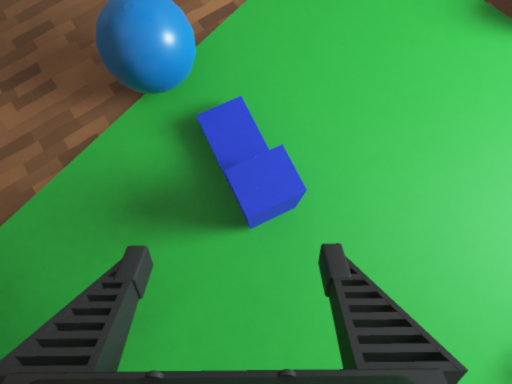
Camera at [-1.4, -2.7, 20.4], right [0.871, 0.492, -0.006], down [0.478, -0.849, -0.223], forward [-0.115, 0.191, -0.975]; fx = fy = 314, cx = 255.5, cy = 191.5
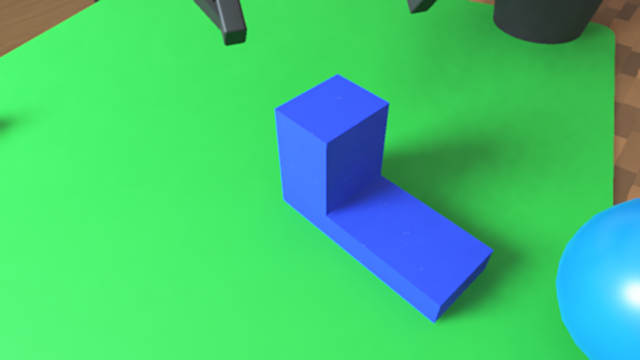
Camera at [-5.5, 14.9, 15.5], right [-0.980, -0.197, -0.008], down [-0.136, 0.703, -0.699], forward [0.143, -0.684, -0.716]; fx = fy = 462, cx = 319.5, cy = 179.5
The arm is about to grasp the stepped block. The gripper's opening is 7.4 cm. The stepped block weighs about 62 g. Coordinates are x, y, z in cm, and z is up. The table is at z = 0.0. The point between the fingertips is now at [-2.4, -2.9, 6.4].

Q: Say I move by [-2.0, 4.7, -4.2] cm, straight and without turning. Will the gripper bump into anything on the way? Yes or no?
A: No

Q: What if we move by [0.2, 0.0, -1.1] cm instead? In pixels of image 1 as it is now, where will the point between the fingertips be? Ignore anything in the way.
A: [239, 257]

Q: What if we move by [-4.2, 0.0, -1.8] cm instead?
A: [166, 214]

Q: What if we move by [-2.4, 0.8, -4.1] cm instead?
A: [210, 223]
